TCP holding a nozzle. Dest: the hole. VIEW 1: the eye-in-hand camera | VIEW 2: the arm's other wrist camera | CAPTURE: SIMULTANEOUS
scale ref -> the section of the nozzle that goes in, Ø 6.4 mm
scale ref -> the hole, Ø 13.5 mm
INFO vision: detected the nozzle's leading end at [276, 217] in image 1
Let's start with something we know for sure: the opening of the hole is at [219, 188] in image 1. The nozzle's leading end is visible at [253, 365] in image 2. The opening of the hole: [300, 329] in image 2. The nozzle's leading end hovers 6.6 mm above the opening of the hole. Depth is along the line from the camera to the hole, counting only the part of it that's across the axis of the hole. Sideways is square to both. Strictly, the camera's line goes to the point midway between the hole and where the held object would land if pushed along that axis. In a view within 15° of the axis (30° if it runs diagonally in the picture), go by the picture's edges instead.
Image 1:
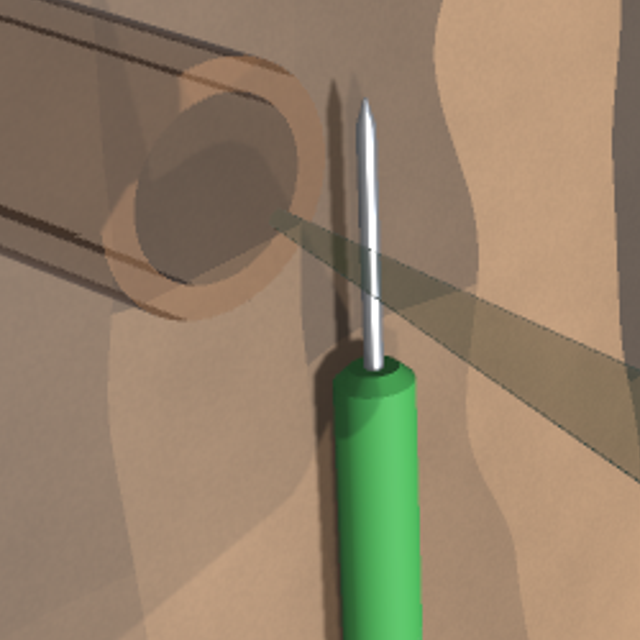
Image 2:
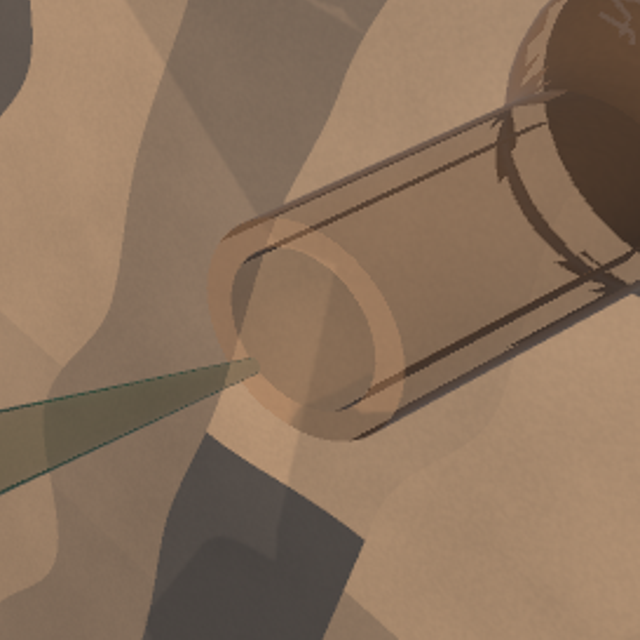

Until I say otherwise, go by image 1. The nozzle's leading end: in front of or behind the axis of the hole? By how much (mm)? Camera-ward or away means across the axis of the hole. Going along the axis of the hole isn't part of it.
in front, 0.8 mm
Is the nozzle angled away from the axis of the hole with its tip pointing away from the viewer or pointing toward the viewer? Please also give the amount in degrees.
toward, 6°
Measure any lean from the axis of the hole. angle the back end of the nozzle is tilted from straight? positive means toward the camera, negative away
-6°
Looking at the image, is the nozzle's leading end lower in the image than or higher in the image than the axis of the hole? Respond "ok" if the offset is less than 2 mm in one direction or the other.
ok
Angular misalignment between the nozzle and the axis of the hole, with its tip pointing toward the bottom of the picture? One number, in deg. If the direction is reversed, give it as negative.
-8
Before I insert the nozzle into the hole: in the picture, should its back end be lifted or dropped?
Lifted
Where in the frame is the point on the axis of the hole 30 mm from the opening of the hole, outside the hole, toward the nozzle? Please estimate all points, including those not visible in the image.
[562, 306]
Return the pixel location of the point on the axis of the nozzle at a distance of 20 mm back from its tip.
[506, 348]
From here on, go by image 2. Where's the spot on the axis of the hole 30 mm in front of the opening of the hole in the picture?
[18, 468]
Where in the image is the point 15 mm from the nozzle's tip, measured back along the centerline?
[123, 409]
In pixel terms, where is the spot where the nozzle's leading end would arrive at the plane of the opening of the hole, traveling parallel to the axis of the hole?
[310, 337]
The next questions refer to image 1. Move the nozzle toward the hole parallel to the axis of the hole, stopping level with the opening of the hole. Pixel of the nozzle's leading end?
[207, 193]
